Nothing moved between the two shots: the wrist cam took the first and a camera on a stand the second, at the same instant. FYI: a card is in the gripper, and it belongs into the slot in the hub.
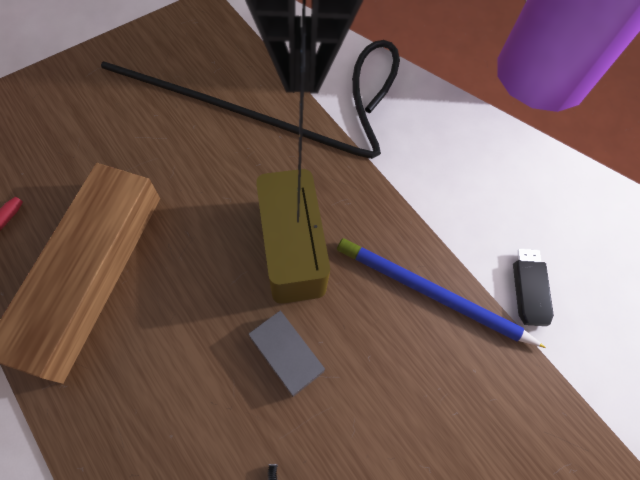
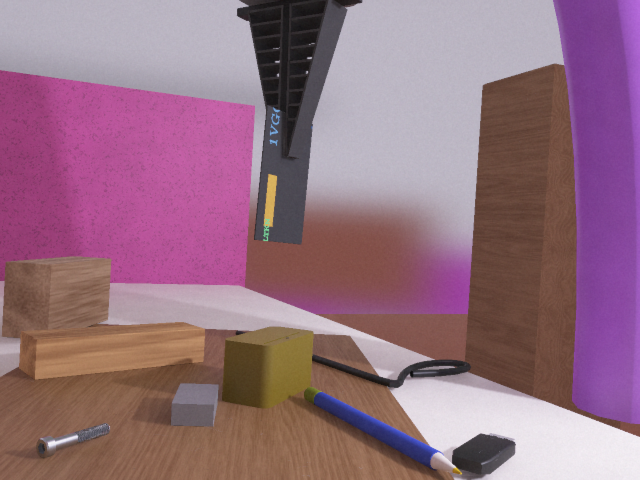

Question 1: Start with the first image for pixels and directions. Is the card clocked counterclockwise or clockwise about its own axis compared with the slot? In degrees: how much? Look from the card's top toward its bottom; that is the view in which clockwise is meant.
10 degrees clockwise
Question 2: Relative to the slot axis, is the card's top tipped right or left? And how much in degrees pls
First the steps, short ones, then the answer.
Bottom at (299, 171)
50 mm back along its center line: (301, 93)
If it were straight, that would be at (299, 98)
The difference has a component of 1.5 px right
At about 2.73 px/mm, that's 1.5 / 2.73 = 0.5 mm
Its top leans asin(0.5 / 50) = 1° that way, so its bottom points left
Final answer: 1 degree right
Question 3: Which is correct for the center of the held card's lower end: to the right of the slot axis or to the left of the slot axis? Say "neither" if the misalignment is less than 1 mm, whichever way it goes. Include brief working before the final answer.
Bottom at (299, 171), slot at (309, 227)
Gap along the axis ≈ 63.5 mm
Pushed straight in, it lands at (298, 229)
Its miss has a component of 11.2 px left
Scale that way ≈ 1.7 px/mm
Offset = 11.2 / 1.7 = 6.6 mm
Final answer: Left
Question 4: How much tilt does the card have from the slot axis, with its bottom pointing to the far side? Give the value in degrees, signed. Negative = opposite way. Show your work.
Bottom at (299, 171)
50 mm back along its center line: (301, 93)
If it were straight, that would be at (299, 98)
The difference has a component of 5.0 px to the far side
At about 2.16 px/mm, that's 5.0 / 2.16 = 2.3 mm
Its top leans asin(2.3 / 50) = 3° that way, so its bottom points to the near side
Final answer: -3
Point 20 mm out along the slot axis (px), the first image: (310, 211)
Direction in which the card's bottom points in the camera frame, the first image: [-0.06, 0.44, 0.89]
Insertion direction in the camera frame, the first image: [-0.05, 0.40, 0.91]
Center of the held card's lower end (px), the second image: (278, 242)
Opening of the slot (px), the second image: (282, 337)
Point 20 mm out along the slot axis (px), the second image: (284, 307)
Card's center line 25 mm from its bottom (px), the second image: (282, 205)
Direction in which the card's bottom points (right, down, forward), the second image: [-0.09, 1.00, -0.02]
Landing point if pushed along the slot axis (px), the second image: (273, 336)
